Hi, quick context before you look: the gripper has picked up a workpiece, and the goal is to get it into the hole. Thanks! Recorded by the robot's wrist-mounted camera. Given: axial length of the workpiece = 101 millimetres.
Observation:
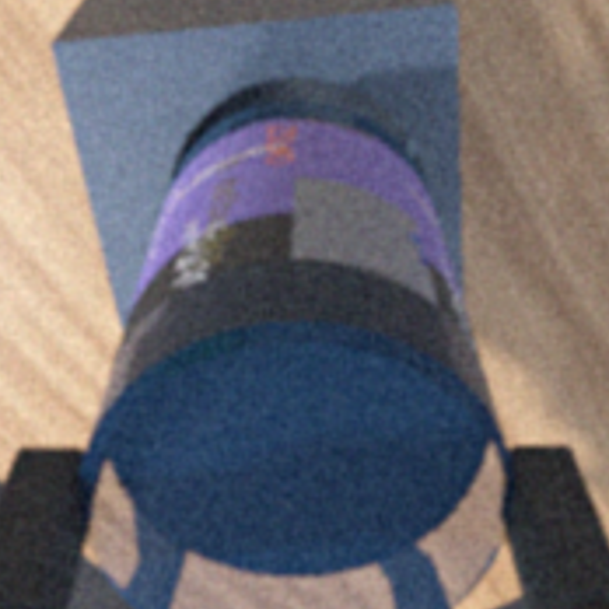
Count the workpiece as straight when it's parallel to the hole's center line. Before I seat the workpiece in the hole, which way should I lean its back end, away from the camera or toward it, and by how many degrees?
Away from the camera, by 3 degrees.

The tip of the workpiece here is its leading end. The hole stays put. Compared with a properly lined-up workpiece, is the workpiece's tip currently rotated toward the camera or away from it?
The tip is rotated 3° away from the camera.

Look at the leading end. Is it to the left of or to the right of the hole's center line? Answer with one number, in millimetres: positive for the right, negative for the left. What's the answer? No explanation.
0.1

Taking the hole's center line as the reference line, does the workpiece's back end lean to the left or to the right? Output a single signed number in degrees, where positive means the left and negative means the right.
1
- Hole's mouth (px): [299, 202]
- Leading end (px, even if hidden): [300, 227]
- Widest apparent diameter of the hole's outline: 255 px
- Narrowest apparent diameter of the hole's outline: 232 px
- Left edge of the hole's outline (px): [170, 205]
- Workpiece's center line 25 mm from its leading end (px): [300, 275]
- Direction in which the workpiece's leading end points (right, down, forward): [-0.05, -0.48, 0.87]
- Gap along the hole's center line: 14.7 mm
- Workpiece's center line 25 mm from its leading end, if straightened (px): [302, 280]
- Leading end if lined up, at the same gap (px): [300, 229]
